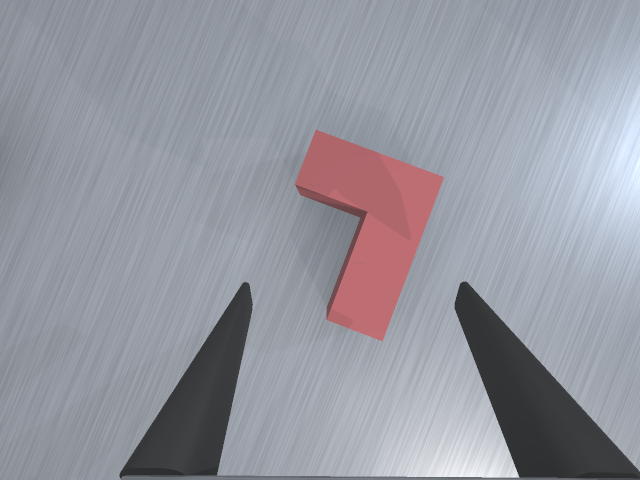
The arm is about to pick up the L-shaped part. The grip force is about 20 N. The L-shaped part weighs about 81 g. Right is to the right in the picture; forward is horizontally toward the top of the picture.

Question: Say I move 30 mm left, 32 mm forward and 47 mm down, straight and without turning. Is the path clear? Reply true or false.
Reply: false

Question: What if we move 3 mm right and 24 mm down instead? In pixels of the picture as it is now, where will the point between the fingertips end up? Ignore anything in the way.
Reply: (357, 286)

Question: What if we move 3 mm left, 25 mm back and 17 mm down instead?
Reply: (343, 350)

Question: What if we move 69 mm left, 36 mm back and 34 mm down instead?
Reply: (198, 360)

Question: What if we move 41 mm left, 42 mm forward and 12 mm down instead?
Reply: (248, 185)

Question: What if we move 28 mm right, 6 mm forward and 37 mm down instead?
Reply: (406, 270)

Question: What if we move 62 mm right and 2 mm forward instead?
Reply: (524, 290)

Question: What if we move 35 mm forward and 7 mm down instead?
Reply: (351, 201)

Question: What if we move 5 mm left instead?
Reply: (338, 293)
